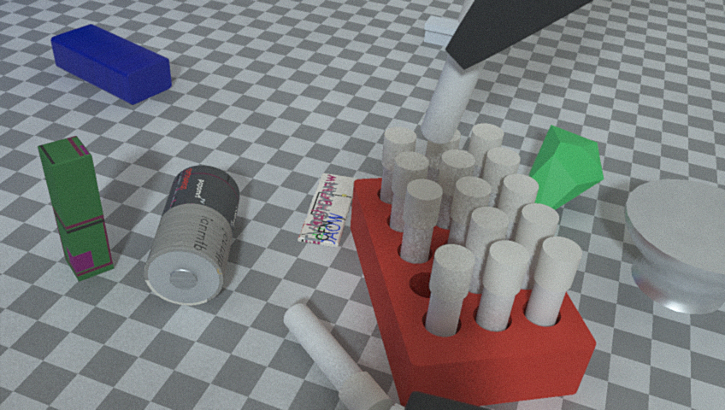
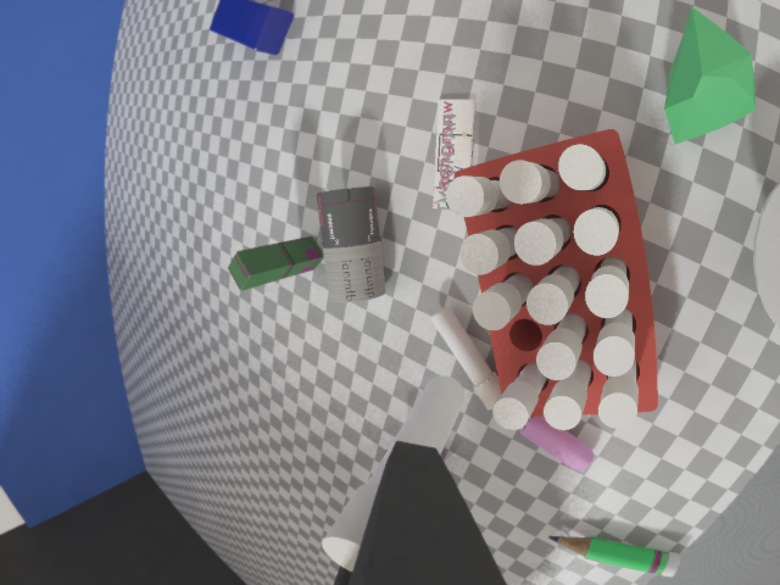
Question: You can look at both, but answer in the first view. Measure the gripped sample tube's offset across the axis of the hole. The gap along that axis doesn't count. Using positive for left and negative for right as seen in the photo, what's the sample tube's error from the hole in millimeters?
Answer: +6.3 mm
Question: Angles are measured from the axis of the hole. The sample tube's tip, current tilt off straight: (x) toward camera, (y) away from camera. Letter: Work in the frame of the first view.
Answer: y
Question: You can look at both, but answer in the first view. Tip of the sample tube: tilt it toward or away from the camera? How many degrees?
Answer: Toward, 7°
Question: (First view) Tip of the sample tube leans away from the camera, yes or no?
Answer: Yes
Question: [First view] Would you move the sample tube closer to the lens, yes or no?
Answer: Yes
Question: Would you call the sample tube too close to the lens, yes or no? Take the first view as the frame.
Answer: No
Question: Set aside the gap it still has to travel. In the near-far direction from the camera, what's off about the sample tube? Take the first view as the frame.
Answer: It's too far from the camera.
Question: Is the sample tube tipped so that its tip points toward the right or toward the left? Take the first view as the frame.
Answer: Its tip points toward the left.
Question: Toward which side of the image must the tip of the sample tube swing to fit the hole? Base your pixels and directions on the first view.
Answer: Right
